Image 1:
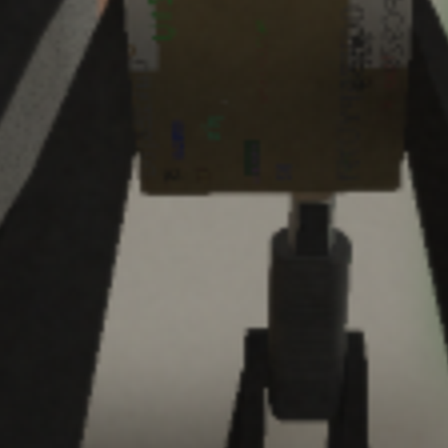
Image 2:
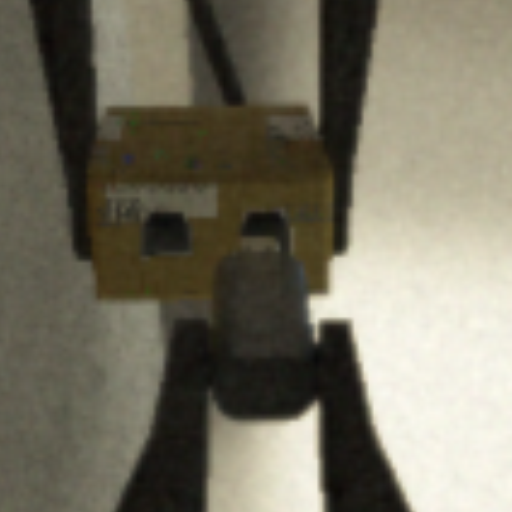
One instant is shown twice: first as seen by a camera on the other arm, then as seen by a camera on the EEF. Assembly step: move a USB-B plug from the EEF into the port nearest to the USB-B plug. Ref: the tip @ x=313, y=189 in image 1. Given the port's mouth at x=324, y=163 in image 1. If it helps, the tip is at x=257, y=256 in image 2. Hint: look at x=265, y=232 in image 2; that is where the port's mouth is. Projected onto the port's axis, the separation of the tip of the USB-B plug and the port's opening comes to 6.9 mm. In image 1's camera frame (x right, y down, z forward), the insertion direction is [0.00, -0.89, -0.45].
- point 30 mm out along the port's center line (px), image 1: x=321, y=297
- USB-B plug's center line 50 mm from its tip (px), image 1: x=303, y=395
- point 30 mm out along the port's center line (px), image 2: x=275, y=294
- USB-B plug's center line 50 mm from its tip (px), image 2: x=264, y=382
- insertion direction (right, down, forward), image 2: [-0.10, -0.42, 0.90]
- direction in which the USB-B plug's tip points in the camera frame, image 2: [-0.07, -0.42, 0.90]
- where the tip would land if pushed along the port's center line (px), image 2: x=255, y=243
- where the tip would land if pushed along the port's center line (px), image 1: x=313, y=156
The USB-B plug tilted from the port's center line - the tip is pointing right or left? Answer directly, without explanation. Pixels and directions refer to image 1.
right
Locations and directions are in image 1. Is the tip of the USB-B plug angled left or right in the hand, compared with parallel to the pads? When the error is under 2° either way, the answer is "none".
none
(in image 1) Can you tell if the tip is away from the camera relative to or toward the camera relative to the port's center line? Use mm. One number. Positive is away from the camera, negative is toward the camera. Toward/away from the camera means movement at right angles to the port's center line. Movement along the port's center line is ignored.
1.9
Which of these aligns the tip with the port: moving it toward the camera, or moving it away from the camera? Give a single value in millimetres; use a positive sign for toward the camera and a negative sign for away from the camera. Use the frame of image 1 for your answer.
1.9
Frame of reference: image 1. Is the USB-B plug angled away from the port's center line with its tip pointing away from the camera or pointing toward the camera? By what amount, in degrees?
0°
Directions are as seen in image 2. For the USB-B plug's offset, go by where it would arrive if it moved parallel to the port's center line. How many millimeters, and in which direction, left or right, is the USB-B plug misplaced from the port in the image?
2.0 mm, left
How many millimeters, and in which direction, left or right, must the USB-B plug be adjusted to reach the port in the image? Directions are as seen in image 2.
2.0 mm, right
